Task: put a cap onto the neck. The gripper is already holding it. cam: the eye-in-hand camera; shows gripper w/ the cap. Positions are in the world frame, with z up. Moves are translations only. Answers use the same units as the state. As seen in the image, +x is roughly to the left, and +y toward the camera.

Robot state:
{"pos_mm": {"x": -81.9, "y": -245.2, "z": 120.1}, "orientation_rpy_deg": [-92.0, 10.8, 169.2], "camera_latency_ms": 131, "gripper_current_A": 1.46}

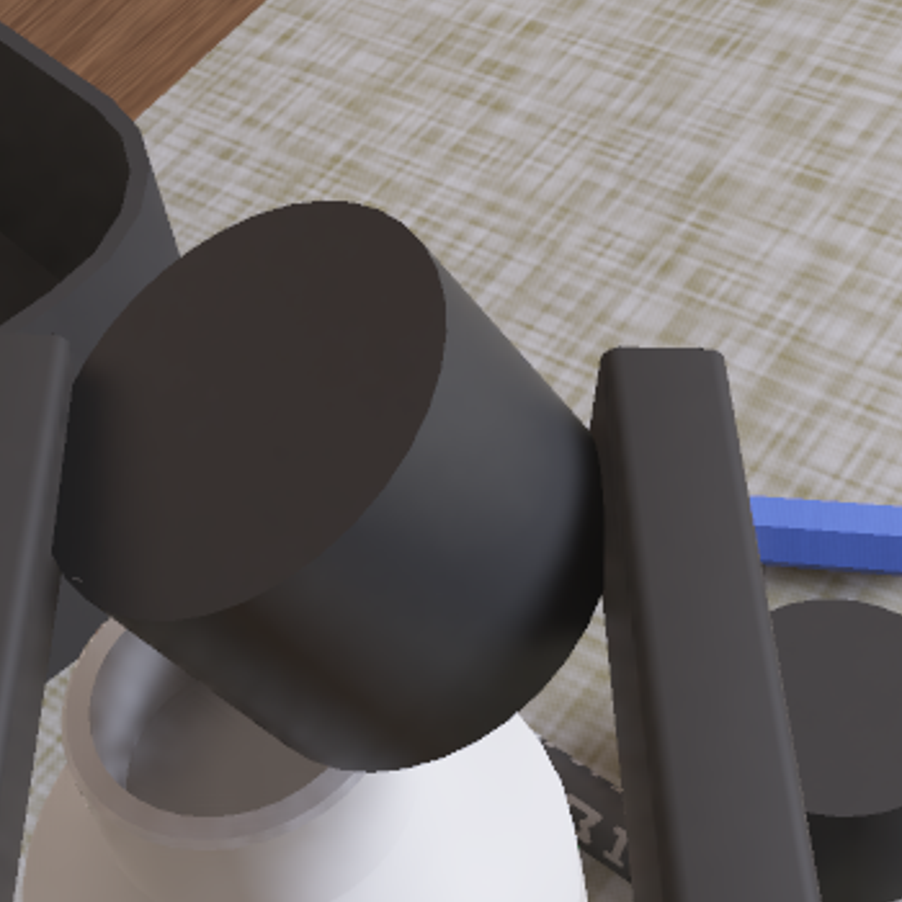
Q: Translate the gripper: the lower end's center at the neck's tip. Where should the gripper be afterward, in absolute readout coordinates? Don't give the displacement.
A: {"x": -67.0, "y": -246.9, "z": 109.8}
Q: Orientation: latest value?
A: [-92.0, 10.8, 169.2]
